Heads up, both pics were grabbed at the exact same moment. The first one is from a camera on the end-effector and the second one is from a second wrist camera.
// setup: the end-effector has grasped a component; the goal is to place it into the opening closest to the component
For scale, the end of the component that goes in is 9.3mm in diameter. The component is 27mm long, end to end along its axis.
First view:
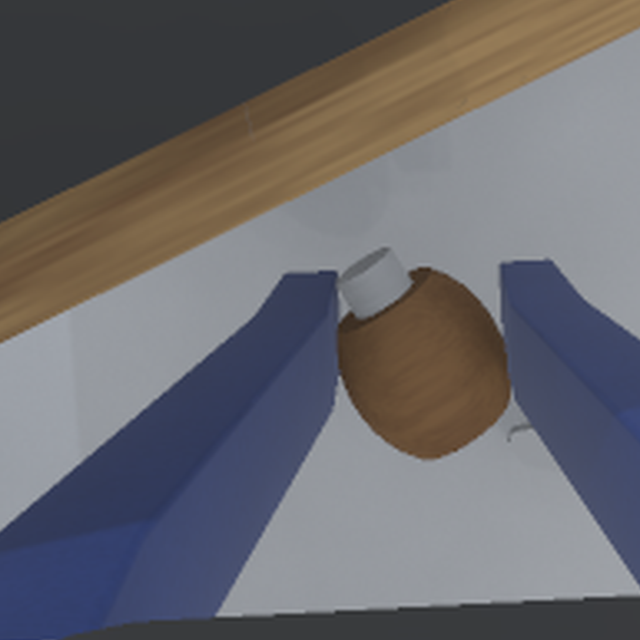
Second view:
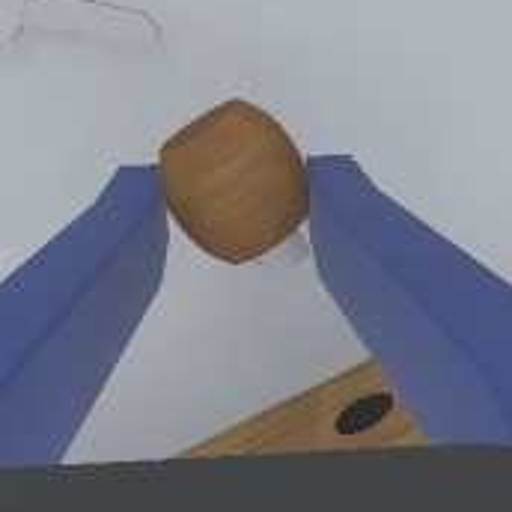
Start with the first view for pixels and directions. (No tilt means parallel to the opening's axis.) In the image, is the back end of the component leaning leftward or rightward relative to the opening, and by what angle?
Rightward, 5.4°

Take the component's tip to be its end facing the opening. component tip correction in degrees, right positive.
5.4

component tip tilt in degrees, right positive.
-5.4

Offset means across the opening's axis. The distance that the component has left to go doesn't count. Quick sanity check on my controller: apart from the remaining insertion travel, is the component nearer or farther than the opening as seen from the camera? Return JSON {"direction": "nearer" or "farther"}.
{"direction": "nearer"}

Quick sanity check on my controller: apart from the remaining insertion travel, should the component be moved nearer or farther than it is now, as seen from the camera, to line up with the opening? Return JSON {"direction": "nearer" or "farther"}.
{"direction": "farther"}
